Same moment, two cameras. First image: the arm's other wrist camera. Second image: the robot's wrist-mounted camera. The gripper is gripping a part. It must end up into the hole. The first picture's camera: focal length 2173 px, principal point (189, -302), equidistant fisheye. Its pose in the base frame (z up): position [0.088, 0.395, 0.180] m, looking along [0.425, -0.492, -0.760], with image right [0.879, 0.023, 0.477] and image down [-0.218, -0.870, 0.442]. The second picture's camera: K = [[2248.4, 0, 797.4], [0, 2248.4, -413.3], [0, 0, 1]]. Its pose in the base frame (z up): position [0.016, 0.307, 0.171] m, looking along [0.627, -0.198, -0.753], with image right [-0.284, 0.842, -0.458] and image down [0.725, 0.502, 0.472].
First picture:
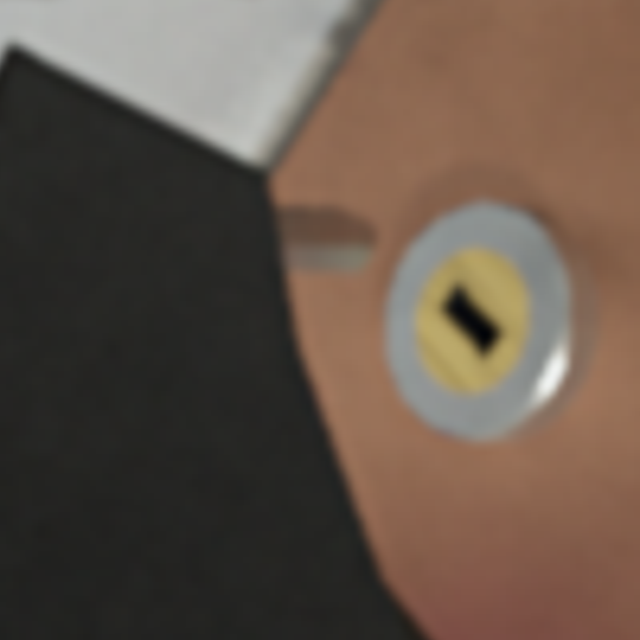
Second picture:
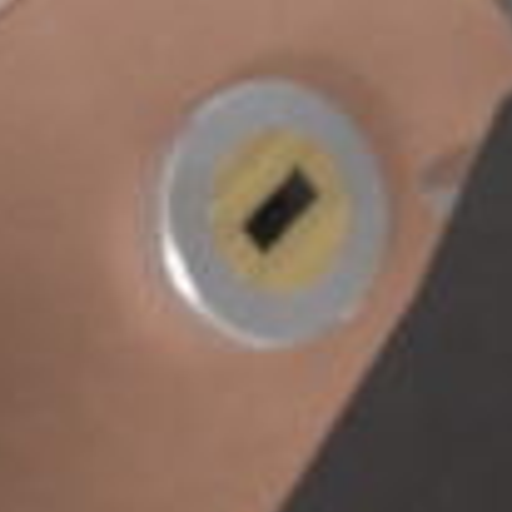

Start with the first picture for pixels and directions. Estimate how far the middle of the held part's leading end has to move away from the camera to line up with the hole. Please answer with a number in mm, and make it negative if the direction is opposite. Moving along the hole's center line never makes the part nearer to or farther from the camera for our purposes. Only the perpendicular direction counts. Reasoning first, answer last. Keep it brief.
The first picture: tip at (364, 236), hole at (471, 320)
The second picture: tip at (437, 176), hole at (281, 210)
Let g be the gap along the axis, d the offset away from the first picture's camera, and s the offset downward in the first picture
s ≈ -5.7 mm
In the first picture it looks 9.4 mm out along the axis: 0.65 g + 0.76 d + 0.02 s = 9.4
In the second picture it looks 1.1 mm across the axis (down is positive): -0.86 d - 0.51 s = 1.1
Solving: g = 12.2 mm, d = 2.1 mm
Answer: -2.1
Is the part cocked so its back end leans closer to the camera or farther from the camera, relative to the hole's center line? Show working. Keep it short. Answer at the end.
Tip at (364, 236)
10 mm back along its center line: (288, 233)
If it were straight, that would be at (277, 221)
The difference has a component of 11.9 px closer to the camera
At about 9.09 px/mm, that's 11.9 / 9.09 = 1.3 mm
Its back end leans asin(1.3 / 10) = 7° that way, so its tip points farther from the camera
Answer: Closer
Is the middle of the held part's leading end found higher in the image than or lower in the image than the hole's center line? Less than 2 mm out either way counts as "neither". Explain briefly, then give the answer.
Tip at (364, 236), hole at (471, 320)
Gap along the axis ≈ 12.2 mm
Pushed straight in, it lands at (462, 251)
Its miss has a component of 67.4 px up in the image
Scale that way ≈ 11.77 px/mm
Offset = 67.4 / 11.77 = 5.7 mm
Answer: Higher
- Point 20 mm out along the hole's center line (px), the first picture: (305, 300)
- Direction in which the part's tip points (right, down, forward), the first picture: [0.65, 0.22, 0.73]
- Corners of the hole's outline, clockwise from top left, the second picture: (297, 163), (321, 194), (263, 257), (238, 226)
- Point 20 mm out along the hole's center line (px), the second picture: (431, 163)
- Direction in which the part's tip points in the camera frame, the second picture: [-0.62, 0.27, 0.74]
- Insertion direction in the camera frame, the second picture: [-0.69, 0.35, 0.64]
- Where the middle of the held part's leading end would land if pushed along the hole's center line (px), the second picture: (347, 203)
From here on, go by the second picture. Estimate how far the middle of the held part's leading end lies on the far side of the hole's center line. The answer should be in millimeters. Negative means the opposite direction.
6.0
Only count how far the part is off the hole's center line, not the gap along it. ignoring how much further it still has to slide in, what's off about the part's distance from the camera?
it's too far
